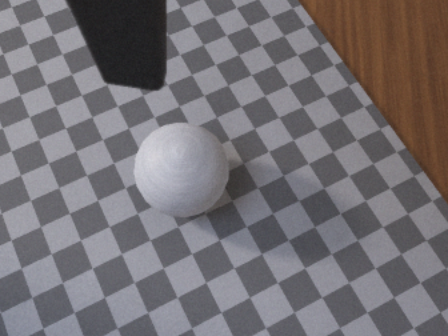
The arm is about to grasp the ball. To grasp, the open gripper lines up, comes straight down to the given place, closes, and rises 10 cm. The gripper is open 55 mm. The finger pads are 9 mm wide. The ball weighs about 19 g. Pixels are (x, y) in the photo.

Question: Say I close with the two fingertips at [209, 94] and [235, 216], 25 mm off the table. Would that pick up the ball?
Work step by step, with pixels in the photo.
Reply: Way in: clear.
The fingers overlap it by 9 mm from their tips.
They meet a corner or a slope.
That's too steep for friction to hold.
Answer: No.
